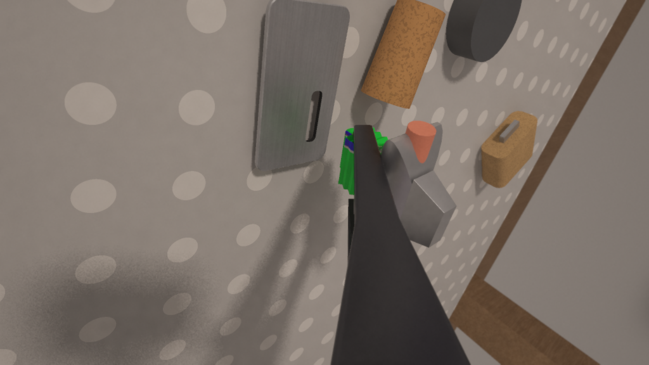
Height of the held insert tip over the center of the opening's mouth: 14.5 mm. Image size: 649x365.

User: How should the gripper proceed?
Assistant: Swing the held insert's back end 6° toward the top of the picture and 3° toward the viewer, pivoting on its tip. Twist it 10° clockwise, as seen from its back end. Shift the held insert 4 mm toward the top of the picture and 13 mm toward the viewer. Then guide it straight in.
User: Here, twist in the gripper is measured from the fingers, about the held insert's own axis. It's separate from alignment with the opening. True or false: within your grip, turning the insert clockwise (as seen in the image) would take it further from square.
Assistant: True
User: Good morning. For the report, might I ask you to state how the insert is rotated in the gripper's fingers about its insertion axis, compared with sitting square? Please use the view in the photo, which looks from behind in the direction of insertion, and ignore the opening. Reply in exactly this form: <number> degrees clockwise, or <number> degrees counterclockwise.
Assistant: 7 degrees clockwise
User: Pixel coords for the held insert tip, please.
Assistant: (346, 148)
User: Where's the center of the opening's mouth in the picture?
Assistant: (313, 117)
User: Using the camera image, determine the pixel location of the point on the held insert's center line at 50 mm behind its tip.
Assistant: (431, 218)
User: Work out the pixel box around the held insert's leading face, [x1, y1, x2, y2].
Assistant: [339, 128, 352, 167]
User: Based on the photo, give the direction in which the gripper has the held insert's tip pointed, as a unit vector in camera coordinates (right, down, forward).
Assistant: [-0.59, -0.57, 0.57]
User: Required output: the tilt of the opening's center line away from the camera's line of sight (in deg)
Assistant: 44°
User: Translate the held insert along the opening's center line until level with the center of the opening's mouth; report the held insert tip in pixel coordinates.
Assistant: (326, 135)
